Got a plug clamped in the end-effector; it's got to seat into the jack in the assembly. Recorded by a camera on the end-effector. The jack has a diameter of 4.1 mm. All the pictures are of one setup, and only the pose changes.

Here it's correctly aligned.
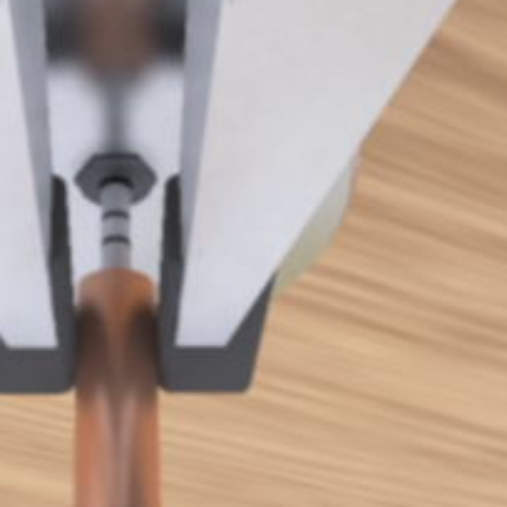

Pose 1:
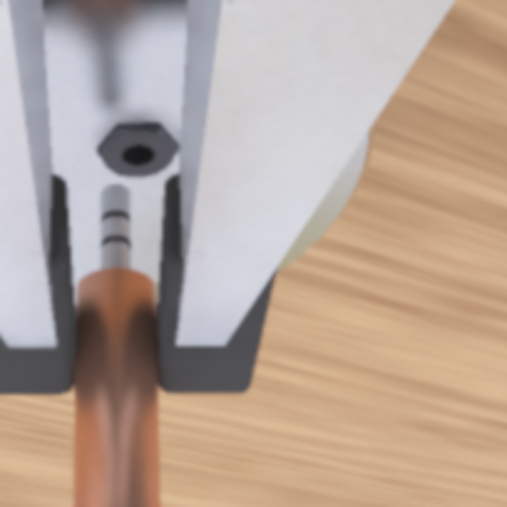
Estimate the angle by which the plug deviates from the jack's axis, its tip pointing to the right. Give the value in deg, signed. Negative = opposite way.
2
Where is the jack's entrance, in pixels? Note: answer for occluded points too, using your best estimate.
(138, 155)

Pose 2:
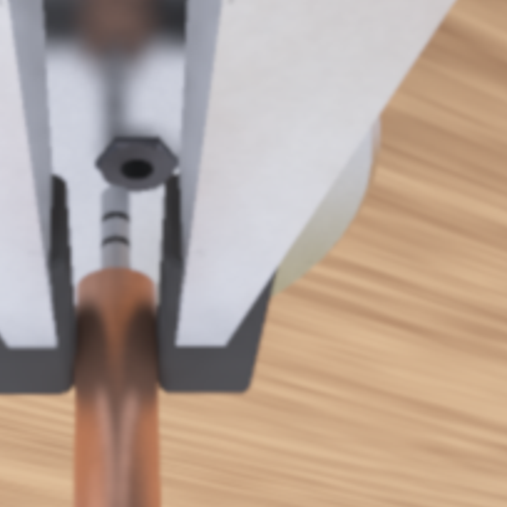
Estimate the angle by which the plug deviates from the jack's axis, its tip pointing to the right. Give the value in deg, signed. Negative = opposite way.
0
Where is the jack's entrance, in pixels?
(137, 169)

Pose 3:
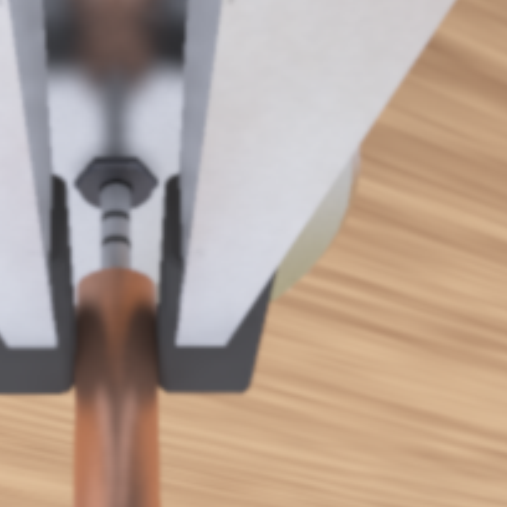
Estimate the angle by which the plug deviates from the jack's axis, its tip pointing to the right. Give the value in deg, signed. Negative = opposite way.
0
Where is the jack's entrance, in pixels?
(116, 189)

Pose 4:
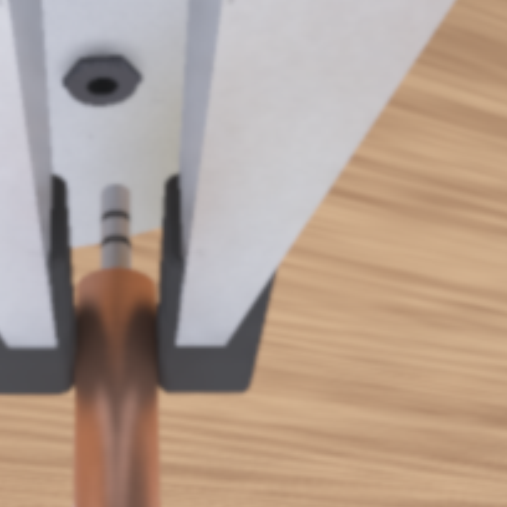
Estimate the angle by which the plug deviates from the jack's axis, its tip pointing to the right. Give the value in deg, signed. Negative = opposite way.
3
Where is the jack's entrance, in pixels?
(102, 86)
